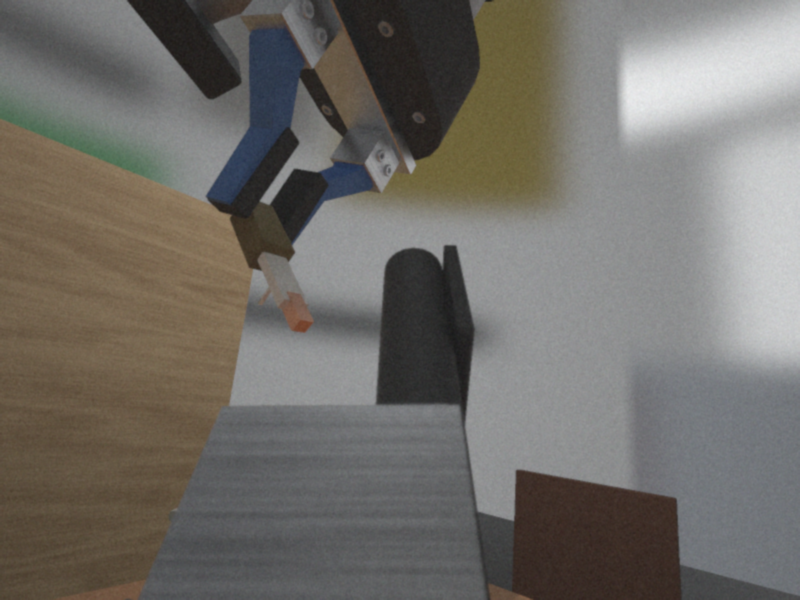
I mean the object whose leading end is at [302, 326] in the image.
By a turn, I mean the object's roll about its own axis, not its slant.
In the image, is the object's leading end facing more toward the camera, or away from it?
Toward
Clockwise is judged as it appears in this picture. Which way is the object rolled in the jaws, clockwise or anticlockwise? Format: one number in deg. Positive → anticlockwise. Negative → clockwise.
+25
